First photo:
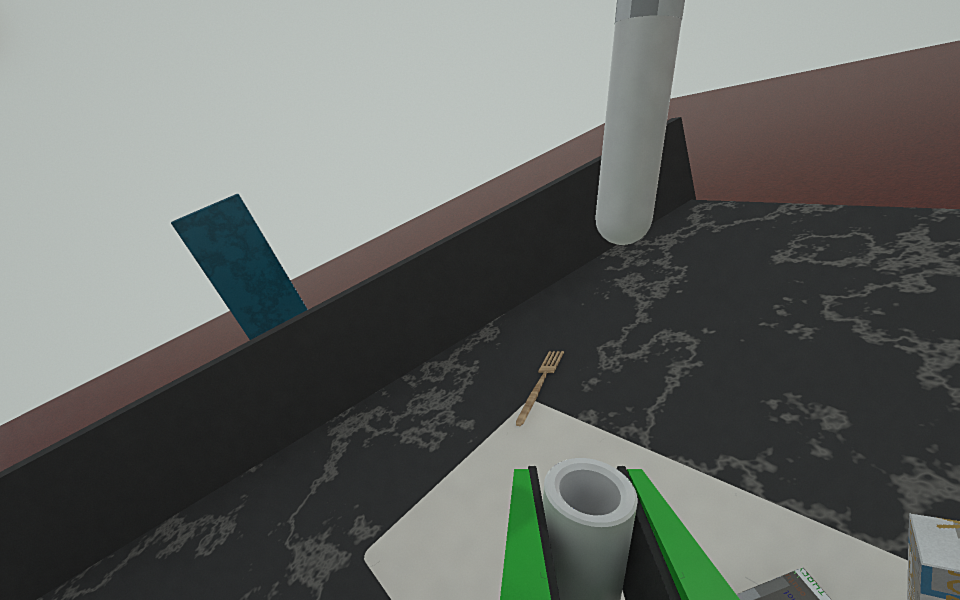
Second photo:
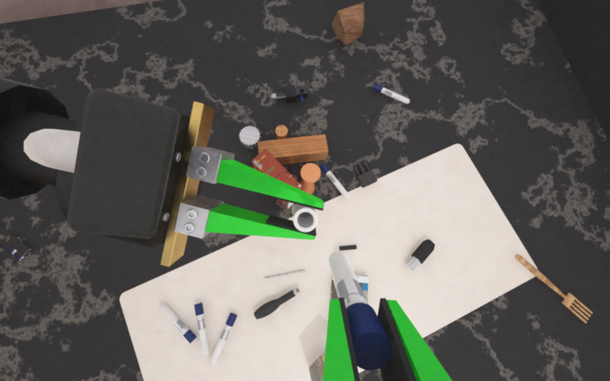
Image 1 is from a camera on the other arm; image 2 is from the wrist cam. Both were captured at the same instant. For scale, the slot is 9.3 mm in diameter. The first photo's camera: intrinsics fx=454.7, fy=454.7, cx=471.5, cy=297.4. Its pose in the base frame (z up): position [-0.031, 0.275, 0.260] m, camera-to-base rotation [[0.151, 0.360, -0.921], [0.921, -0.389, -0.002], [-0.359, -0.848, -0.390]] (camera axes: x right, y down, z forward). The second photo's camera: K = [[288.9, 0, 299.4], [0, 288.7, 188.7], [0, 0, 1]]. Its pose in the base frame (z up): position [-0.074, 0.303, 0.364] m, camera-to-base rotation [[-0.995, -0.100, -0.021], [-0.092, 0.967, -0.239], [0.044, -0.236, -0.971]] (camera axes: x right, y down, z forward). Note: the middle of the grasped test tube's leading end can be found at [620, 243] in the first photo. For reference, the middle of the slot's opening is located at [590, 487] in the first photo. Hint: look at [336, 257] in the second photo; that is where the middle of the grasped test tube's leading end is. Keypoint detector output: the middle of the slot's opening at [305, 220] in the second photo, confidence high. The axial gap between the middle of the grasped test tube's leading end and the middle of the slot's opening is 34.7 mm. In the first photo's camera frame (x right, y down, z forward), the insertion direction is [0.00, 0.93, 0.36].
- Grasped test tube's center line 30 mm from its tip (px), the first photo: [647, 22]
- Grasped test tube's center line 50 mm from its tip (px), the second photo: [360, 323]
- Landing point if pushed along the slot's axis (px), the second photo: [328, 235]
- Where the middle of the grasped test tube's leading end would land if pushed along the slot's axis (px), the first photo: [597, 427]
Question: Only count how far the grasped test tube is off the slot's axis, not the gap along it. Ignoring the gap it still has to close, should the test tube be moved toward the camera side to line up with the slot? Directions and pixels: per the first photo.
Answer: Yes
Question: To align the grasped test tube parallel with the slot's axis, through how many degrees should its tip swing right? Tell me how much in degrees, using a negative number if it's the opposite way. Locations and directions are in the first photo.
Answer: 0
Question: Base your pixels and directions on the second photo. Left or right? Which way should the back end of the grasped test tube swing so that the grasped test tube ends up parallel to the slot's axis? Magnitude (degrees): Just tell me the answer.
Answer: 0°
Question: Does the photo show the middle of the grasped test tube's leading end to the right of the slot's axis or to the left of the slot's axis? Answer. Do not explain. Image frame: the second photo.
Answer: Right
